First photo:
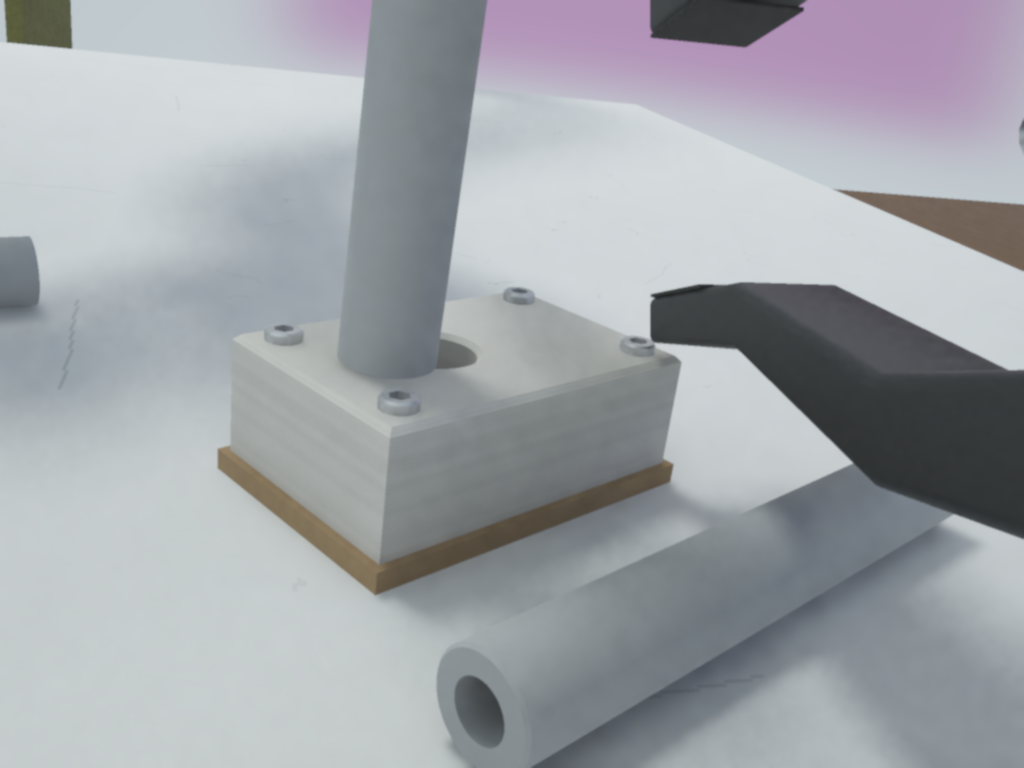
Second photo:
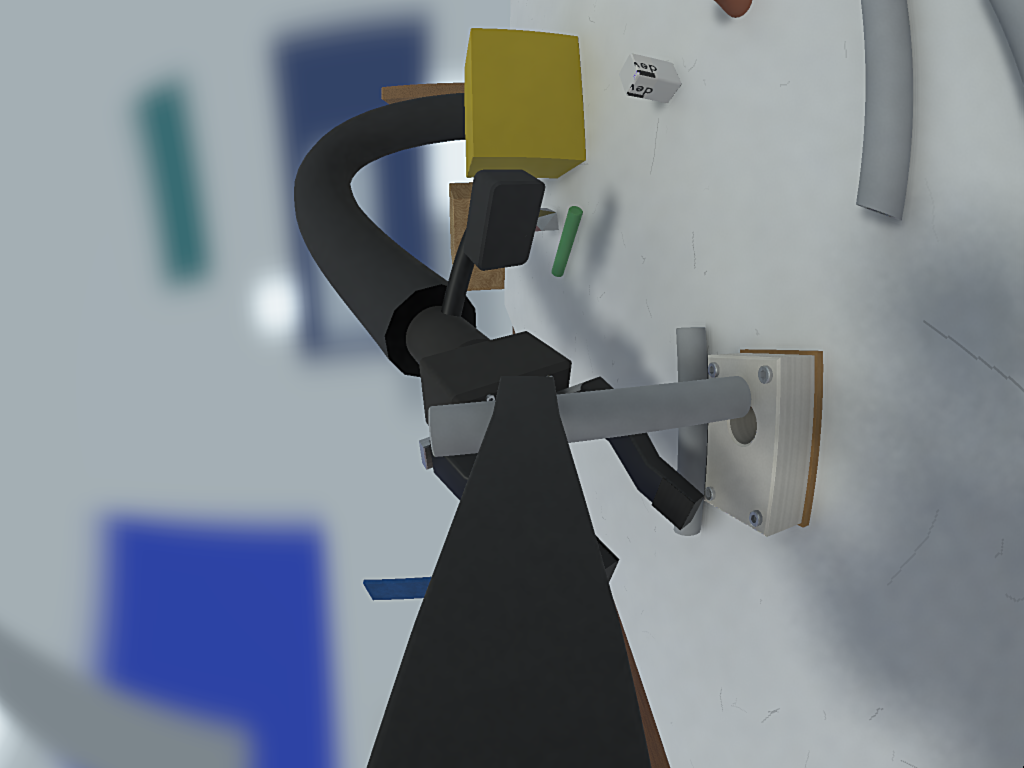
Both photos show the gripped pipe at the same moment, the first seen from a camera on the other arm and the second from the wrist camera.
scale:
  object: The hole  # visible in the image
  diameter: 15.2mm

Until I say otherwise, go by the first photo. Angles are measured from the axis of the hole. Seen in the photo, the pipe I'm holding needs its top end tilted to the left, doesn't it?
Yes

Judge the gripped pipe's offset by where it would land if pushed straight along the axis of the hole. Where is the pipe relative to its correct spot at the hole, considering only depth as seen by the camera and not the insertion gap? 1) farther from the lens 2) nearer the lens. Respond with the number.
2

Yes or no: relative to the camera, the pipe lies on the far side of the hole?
No

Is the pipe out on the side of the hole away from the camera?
No

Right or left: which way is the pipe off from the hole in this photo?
It's off to the left.
